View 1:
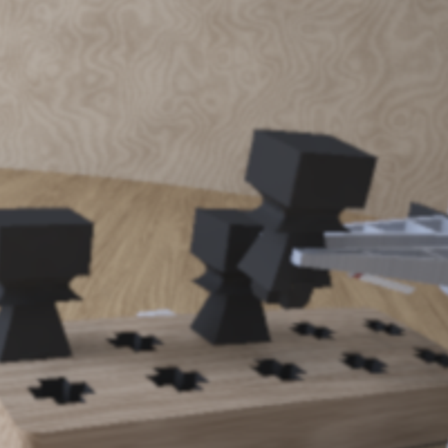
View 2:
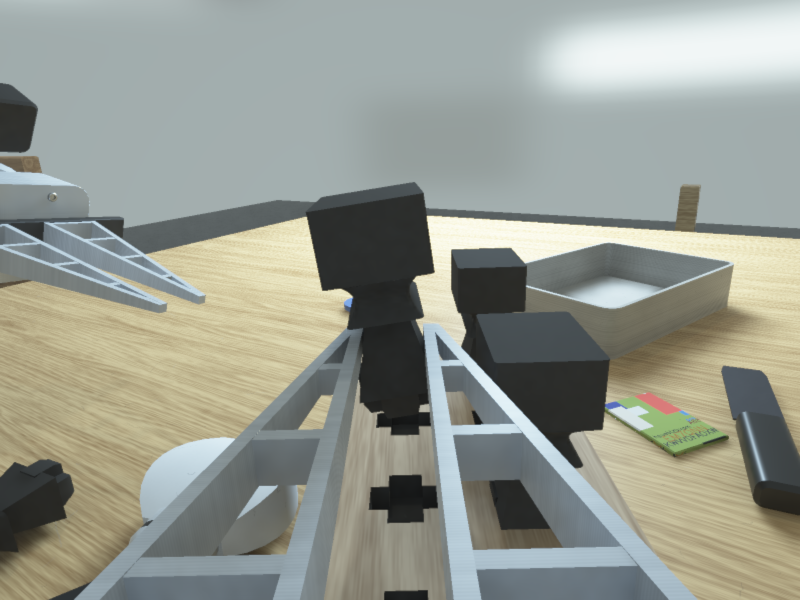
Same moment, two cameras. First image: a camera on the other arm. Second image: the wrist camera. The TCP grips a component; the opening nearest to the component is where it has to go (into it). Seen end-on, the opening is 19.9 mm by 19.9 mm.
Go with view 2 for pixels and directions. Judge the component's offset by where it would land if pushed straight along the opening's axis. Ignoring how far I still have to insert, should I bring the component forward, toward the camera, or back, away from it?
I should bring it forward.

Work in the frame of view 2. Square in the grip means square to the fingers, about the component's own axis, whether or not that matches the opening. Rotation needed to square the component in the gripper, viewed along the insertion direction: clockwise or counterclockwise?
Clockwise

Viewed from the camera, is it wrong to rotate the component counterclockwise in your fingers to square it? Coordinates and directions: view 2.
Yes

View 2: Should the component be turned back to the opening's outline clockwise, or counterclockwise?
clockwise

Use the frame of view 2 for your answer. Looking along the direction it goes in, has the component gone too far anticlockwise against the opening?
Yes

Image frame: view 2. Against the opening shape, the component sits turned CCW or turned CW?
CCW

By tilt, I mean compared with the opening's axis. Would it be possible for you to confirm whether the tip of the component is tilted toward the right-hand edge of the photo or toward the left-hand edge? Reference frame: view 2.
It is tilted toward the right-hand edge.

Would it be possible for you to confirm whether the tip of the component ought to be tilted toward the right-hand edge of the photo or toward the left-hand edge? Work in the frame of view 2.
It ought to be tilted toward the left-hand edge.
